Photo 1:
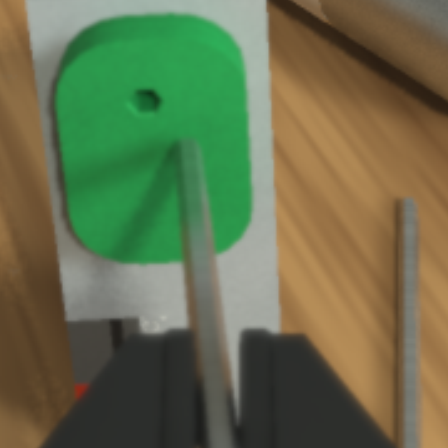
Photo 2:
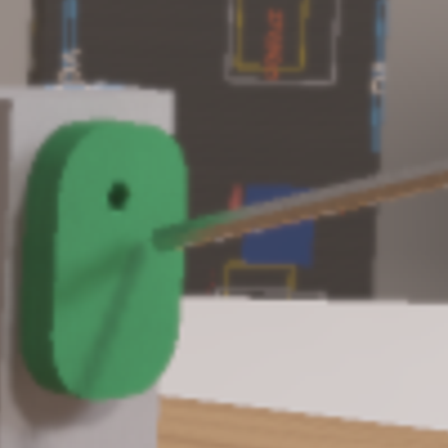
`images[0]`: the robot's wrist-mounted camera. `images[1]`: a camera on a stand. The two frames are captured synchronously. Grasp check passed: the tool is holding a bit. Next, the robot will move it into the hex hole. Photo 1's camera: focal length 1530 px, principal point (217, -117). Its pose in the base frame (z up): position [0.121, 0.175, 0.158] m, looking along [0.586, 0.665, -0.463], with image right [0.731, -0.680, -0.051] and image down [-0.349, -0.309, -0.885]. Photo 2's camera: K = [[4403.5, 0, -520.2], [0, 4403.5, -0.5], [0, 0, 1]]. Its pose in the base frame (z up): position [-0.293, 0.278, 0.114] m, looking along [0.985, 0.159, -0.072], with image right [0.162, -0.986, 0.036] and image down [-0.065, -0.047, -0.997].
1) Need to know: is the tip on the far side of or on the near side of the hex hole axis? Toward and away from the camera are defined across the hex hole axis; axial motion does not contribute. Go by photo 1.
Far side
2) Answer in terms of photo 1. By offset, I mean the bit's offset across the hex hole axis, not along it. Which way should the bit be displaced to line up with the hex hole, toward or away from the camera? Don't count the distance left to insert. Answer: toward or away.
toward
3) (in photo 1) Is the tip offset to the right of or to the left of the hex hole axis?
Right
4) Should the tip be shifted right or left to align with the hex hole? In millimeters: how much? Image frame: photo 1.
5 mm left
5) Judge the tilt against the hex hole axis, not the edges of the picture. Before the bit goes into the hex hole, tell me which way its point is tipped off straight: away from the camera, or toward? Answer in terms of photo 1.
Away
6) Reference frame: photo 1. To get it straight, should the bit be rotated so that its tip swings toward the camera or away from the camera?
Toward the camera
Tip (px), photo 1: (187, 149)
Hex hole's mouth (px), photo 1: (144, 102)
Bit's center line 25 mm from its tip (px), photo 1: (197, 241)
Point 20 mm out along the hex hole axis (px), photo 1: (140, 222)
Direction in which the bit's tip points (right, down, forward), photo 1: [-0.06, -0.18, 0.98]
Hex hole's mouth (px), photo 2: (118, 197)
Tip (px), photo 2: (158, 240)
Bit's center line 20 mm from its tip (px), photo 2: (297, 207)
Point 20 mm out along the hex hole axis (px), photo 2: (254, 217)
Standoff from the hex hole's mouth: 2 mm
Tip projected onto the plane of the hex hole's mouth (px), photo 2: (143, 238)
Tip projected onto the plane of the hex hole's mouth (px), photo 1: (187, 136)
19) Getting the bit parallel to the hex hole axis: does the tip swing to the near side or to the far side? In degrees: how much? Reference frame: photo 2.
0°
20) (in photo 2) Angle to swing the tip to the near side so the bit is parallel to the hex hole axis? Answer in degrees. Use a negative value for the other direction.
0
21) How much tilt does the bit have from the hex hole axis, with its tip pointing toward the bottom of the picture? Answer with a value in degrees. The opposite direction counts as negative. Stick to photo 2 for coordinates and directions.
+17
